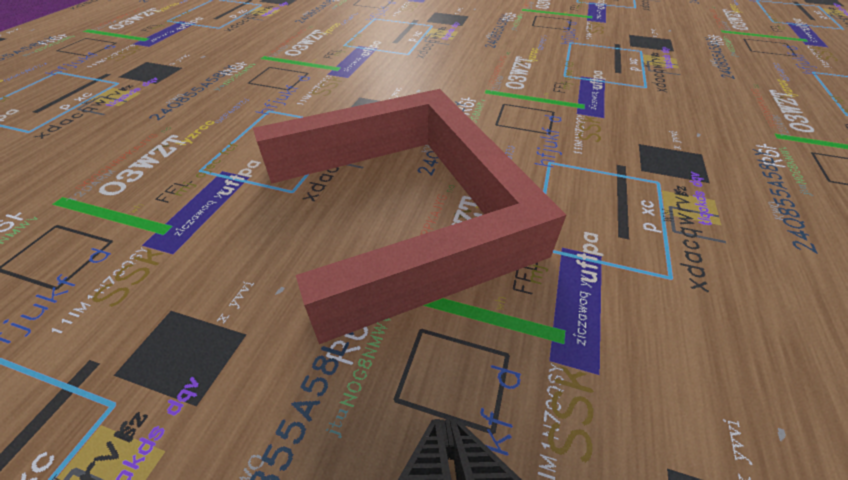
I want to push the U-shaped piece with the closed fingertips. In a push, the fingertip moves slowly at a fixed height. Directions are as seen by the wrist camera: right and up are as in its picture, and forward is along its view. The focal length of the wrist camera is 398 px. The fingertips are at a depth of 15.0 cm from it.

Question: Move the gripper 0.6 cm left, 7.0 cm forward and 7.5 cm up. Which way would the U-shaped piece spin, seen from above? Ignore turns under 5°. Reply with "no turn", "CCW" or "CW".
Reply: no turn
